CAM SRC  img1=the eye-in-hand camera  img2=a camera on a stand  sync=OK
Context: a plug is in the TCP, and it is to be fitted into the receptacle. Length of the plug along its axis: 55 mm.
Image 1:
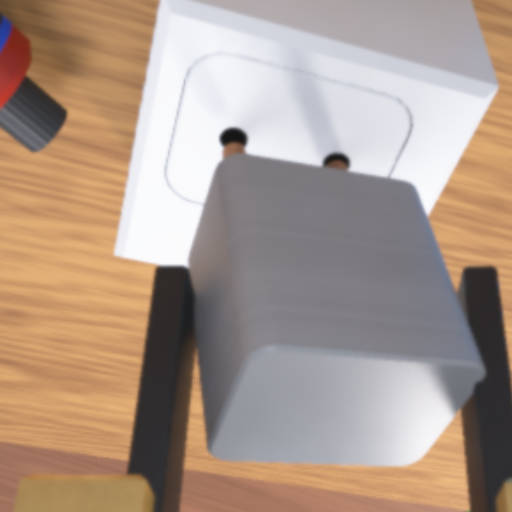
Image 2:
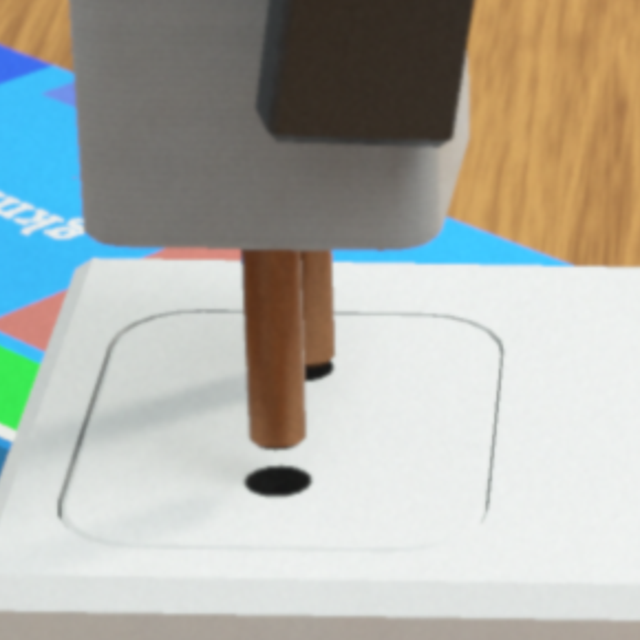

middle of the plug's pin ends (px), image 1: (285, 160)
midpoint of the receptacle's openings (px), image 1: (285, 152)
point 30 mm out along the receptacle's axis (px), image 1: (288, 271)
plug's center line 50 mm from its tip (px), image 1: (338, 388)
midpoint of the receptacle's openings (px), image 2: (290, 422)
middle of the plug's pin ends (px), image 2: (294, 400)
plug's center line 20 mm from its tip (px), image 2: (284, 150)
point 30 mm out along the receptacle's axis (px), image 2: (275, 62)
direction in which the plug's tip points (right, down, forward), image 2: [-0.01, 0.93, 0.37]
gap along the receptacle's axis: 2.0 mm
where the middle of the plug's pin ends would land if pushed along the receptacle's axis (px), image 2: (294, 422)
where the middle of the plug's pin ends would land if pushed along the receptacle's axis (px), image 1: (285, 153)

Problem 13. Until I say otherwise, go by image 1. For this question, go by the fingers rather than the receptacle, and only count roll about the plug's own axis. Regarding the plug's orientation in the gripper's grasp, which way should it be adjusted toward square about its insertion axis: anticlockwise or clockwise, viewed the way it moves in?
Anticlockwise

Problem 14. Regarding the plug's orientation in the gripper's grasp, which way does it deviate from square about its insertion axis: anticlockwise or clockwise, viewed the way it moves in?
Clockwise

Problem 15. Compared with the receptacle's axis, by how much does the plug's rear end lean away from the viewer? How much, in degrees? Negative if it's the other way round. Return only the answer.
2

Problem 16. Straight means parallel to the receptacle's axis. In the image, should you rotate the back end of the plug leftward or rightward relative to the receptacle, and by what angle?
Leftward, 8°

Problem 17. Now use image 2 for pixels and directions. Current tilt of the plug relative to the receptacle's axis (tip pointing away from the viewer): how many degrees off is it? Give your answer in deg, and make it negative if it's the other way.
-8
